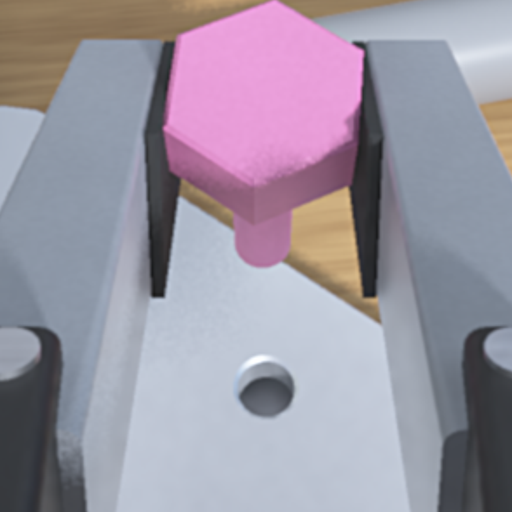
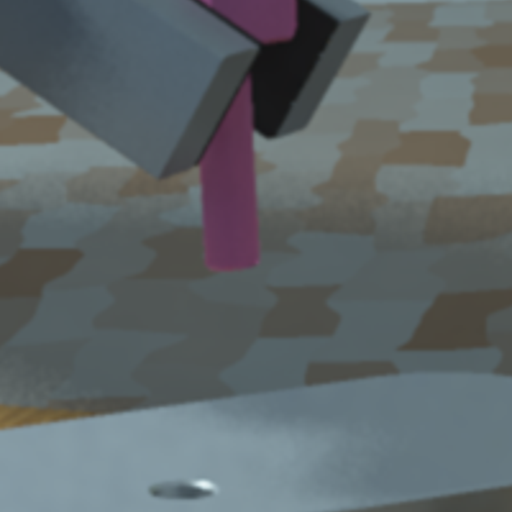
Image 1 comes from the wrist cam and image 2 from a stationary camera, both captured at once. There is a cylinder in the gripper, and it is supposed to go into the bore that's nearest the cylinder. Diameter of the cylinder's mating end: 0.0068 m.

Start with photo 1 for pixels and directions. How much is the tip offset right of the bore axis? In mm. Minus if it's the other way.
-0.4

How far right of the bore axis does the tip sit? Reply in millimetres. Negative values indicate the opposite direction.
-0.4

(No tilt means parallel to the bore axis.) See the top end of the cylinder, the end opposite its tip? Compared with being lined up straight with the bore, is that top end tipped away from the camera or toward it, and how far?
Toward the camera, 3 degrees.

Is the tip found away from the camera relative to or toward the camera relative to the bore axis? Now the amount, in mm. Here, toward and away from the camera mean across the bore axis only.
away, 6.9 mm
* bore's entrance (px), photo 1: (266, 387)
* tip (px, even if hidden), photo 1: (262, 243)
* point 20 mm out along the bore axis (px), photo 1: (266, 330)
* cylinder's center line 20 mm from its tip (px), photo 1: (263, 169)
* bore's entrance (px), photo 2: (183, 489)
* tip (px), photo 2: (232, 266)
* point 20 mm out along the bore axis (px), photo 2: (182, 340)
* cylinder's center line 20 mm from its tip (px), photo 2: (223, 107)
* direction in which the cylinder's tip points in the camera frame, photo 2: [0.12, 0.95, 0.30]
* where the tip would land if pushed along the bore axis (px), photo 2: (232, 495)
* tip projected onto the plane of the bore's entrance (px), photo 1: (263, 339)

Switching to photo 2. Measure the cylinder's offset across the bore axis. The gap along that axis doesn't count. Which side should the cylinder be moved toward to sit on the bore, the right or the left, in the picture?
left
